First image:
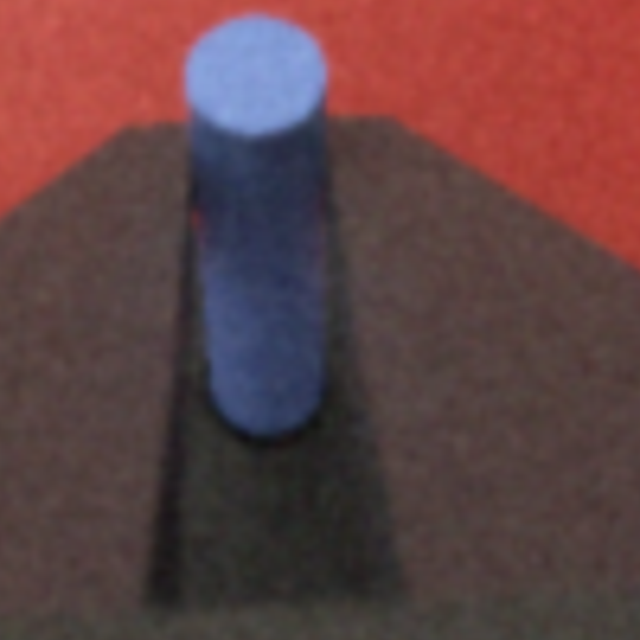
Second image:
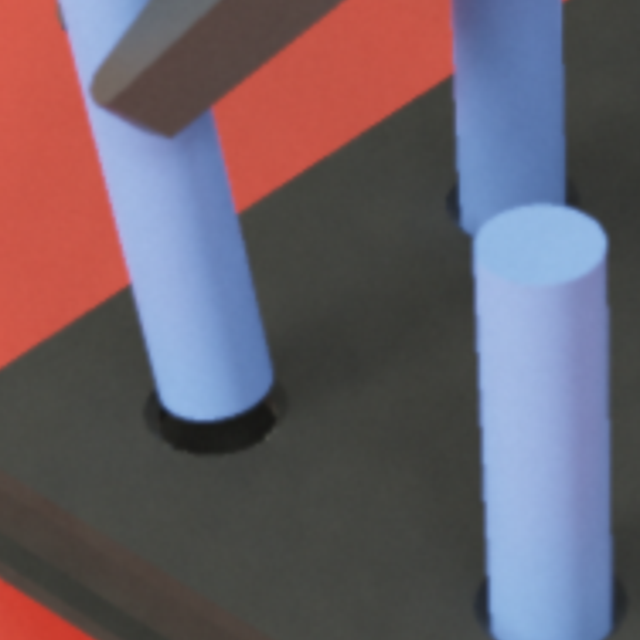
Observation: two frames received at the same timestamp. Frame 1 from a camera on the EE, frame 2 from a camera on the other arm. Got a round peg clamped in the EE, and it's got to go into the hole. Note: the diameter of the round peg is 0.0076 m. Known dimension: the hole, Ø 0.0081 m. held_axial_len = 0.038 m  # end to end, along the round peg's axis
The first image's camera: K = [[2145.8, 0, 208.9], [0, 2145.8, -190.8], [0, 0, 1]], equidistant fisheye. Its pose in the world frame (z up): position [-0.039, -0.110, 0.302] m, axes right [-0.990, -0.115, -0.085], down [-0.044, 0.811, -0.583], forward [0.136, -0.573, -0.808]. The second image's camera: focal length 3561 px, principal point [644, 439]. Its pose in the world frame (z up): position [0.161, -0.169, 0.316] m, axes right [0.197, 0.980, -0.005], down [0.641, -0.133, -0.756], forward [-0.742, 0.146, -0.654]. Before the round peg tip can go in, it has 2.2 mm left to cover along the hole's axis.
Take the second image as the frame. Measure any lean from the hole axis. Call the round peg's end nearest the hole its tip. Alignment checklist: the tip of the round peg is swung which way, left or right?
right
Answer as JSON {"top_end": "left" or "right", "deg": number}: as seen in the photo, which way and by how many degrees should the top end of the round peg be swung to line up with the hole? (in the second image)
{"top_end": "right", "deg": 5.7}
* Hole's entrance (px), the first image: [269, 390]
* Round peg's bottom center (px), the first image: [267, 382]
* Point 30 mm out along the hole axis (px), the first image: [237, 210]
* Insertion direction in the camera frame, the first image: [0.08, 0.58, 0.81]
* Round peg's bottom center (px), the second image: [216, 383]
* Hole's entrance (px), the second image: [216, 408]
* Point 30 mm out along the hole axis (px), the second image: [175, 41]
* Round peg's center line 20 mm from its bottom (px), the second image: [158, 141]
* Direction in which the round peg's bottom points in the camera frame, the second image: [0.11, 0.76, 0.64]
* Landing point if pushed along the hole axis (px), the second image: [218, 407]
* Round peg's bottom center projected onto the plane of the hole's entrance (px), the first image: [269, 393]
